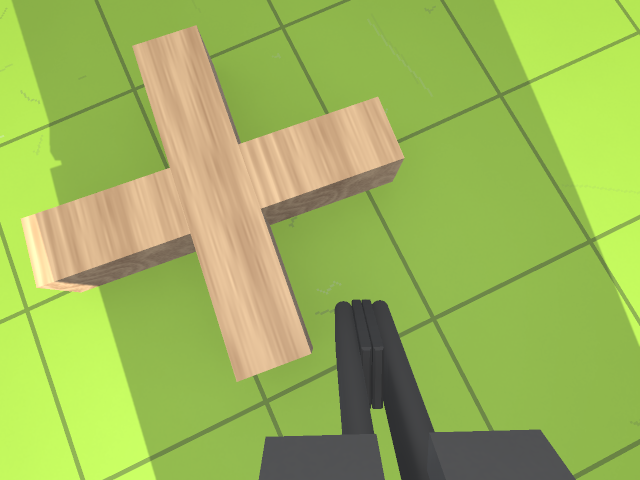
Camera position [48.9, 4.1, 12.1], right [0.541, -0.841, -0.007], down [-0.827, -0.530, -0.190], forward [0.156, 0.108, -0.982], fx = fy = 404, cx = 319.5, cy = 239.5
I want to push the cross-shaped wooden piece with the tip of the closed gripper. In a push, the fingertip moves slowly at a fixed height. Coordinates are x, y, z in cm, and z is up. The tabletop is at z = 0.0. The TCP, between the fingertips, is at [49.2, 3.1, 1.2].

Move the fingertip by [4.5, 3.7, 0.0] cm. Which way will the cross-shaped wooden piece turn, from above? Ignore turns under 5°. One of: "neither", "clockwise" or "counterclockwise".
counterclockwise

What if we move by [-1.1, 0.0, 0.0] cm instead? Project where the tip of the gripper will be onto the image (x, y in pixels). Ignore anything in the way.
[339, 360]

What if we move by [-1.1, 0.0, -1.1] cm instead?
[337, 357]
